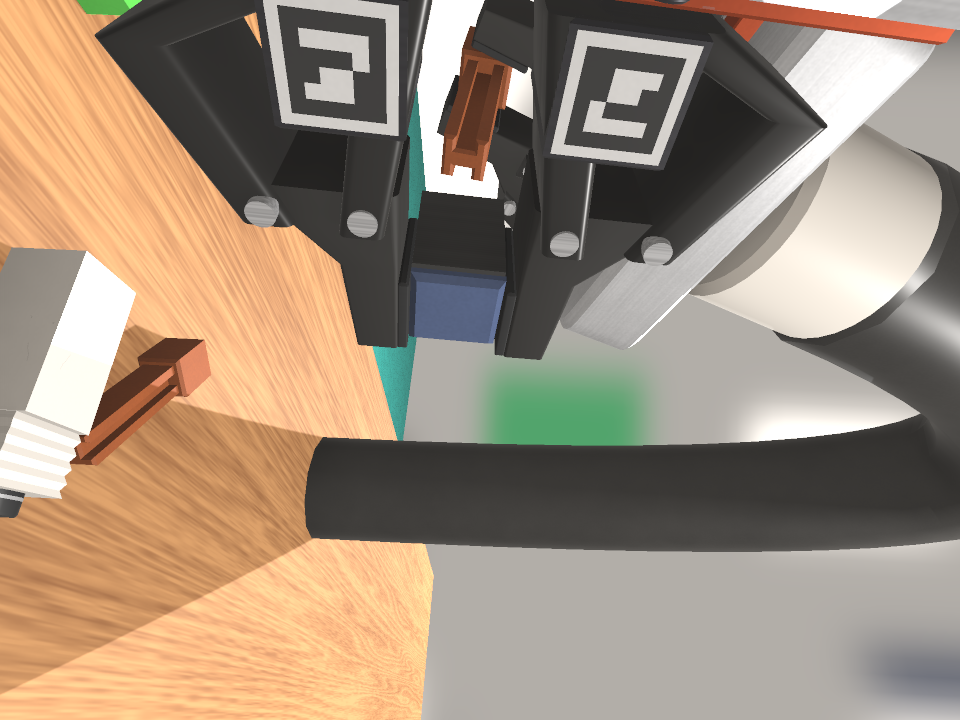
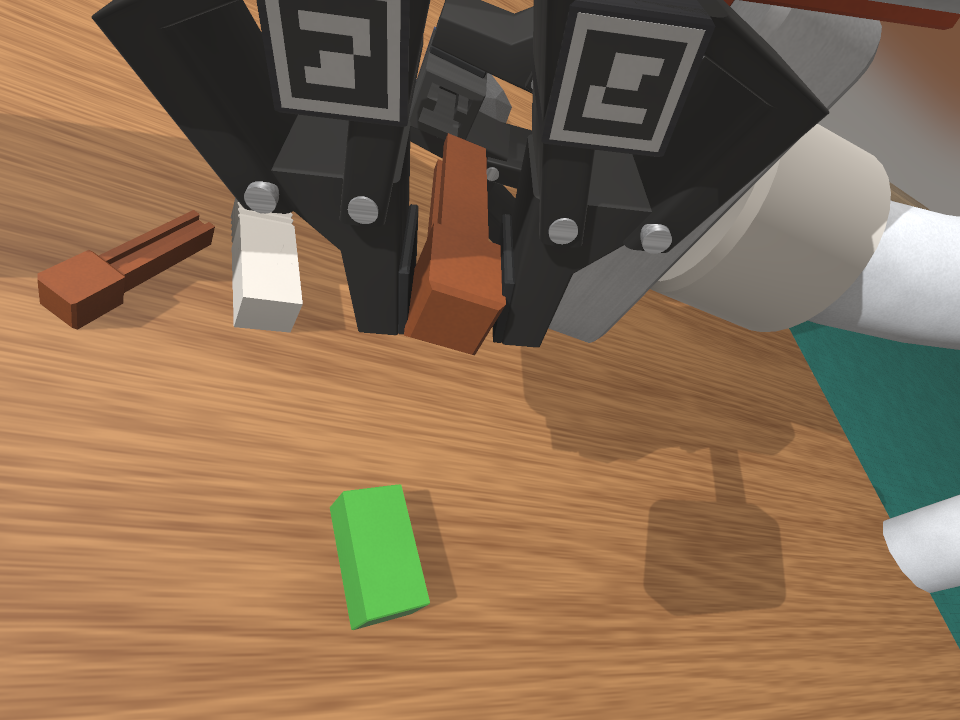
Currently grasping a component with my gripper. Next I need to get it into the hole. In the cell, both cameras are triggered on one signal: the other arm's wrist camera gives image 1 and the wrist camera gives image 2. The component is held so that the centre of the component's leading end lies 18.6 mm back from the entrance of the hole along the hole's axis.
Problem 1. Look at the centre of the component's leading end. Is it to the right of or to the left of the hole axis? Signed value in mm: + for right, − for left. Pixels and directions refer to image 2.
5.4
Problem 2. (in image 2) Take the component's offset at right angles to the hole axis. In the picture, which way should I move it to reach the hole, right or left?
left
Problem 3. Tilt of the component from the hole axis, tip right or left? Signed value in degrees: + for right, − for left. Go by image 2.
-2
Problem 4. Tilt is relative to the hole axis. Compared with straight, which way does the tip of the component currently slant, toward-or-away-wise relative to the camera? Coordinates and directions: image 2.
Away from the camera
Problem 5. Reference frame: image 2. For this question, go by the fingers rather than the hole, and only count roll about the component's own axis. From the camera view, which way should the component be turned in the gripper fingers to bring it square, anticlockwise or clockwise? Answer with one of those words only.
anticlockwise
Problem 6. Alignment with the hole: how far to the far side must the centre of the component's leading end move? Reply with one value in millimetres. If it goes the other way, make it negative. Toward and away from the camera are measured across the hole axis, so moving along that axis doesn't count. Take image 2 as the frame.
-1.6
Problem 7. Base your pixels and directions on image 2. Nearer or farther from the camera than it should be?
farther
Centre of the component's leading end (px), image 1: [463, 159]
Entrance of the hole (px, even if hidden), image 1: [459, 227]
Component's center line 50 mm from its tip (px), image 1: [486, 72]
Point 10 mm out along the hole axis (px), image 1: [460, 201]
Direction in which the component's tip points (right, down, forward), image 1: [-0.12, 0.76, -0.65]
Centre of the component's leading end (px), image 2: [459, 157]
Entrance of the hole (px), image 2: [445, 110]
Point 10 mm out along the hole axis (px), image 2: [442, 130]
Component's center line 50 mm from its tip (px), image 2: [455, 279]
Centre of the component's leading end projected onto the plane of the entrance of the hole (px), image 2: [463, 119]
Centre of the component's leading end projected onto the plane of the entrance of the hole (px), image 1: [461, 206]
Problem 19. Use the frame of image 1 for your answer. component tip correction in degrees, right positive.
6
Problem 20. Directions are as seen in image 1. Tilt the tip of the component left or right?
Right
